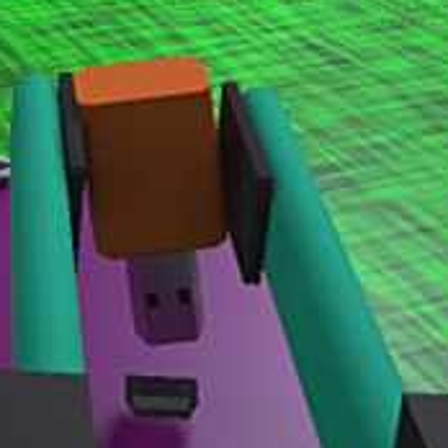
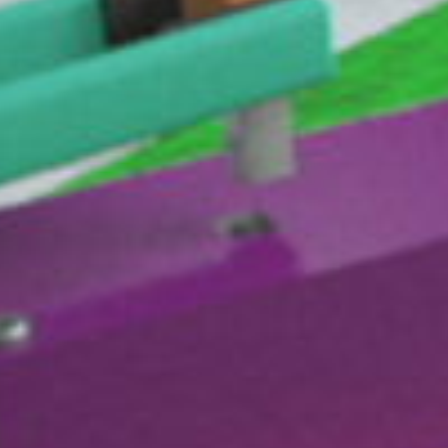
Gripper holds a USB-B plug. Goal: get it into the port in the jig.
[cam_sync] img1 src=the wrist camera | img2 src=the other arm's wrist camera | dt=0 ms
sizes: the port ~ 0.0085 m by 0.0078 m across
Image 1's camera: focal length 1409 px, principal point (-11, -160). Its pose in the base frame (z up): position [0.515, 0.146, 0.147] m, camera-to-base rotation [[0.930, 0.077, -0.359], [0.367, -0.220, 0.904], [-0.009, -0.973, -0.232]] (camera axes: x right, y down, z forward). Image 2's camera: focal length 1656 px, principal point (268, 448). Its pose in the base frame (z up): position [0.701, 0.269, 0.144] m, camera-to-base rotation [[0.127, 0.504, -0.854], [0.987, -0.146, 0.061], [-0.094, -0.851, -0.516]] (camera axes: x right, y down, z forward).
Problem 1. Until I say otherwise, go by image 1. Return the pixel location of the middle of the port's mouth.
(161, 396)

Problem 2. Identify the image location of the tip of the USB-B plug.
(169, 328)

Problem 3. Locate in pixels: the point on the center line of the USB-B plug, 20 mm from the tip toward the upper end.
(150, 164)

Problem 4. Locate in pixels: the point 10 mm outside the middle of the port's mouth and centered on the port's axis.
(163, 318)

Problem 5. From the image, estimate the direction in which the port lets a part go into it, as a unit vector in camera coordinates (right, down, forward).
[0.01, 0.97, 0.23]

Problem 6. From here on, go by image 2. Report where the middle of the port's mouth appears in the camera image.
(244, 224)

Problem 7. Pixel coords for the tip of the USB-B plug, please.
(258, 176)

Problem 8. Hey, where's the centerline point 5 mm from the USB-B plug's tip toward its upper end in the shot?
(254, 141)

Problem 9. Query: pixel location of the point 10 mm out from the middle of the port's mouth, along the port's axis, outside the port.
(237, 159)

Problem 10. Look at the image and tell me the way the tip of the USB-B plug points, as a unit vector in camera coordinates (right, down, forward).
[0.09, 0.91, 0.39]

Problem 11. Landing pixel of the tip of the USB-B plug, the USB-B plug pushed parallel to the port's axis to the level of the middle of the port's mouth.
(262, 222)

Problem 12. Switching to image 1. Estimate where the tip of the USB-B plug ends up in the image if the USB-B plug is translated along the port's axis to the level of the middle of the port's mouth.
(168, 383)

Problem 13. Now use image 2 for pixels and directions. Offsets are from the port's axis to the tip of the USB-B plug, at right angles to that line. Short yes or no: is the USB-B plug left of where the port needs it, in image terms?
No

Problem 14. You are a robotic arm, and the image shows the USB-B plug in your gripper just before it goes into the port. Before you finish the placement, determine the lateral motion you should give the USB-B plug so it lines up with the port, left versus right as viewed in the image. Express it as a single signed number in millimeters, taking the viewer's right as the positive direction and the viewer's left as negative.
-2.6 mm

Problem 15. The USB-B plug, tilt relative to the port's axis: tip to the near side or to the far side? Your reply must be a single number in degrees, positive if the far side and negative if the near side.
-8

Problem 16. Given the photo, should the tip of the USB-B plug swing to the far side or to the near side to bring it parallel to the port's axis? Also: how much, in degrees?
8° to the far side

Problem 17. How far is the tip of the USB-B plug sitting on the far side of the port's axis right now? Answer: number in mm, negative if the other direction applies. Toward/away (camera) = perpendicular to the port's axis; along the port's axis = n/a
0.1
